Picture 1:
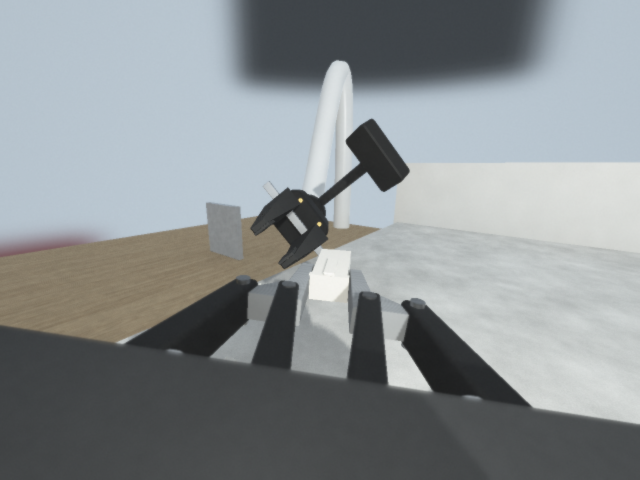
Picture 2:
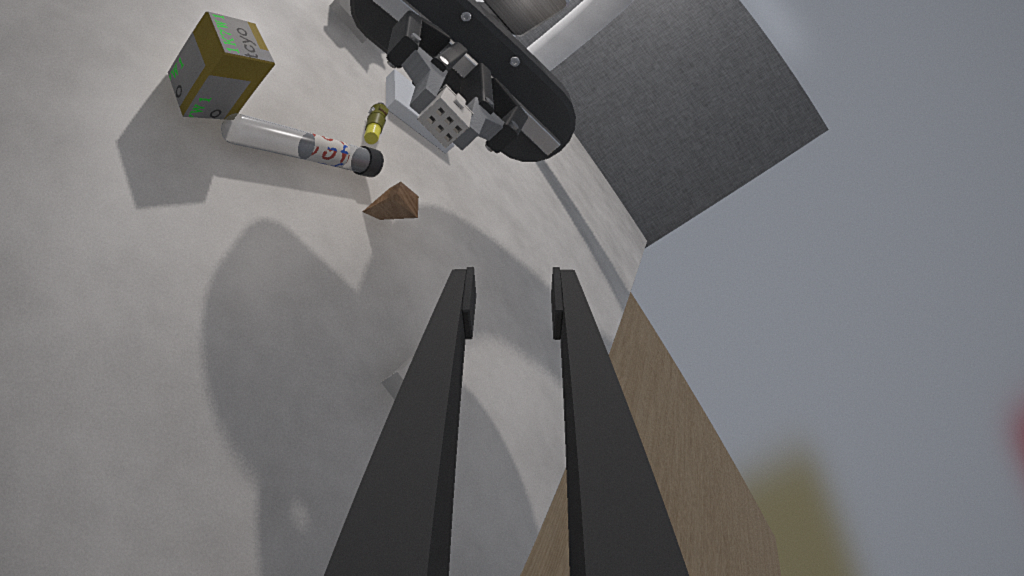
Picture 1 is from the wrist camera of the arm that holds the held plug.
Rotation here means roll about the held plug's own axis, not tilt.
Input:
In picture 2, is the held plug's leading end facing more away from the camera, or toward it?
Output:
toward

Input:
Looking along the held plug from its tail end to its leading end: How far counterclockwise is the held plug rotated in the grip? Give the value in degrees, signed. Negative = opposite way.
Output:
+5

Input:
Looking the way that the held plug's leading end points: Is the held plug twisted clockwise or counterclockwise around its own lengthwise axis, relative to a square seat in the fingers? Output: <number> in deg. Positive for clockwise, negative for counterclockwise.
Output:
-5

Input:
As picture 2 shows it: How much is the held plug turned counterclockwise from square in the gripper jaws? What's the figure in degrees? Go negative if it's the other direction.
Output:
-5
